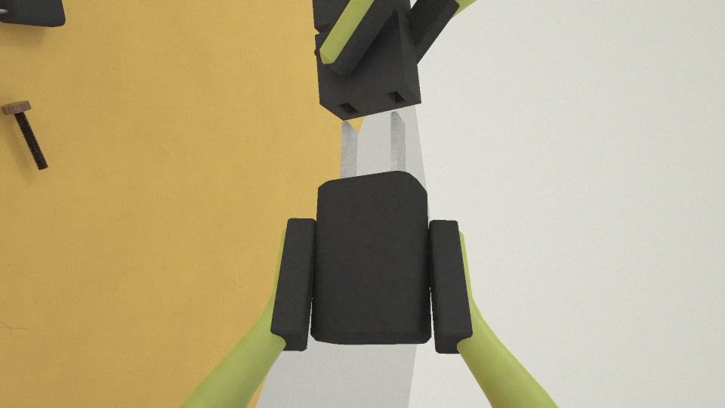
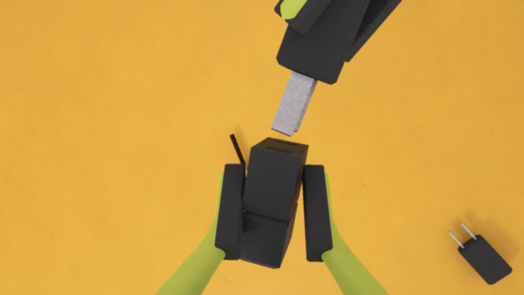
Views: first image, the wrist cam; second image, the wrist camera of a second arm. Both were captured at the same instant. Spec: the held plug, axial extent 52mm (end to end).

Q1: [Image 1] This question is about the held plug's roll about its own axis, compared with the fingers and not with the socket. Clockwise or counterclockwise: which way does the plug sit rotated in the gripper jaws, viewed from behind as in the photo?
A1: Counterclockwise
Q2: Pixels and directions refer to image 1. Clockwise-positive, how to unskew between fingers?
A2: +22°
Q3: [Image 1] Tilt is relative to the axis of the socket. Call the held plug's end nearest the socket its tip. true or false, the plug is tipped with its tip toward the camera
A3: false
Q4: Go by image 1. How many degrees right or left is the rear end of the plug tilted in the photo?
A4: 5° left.
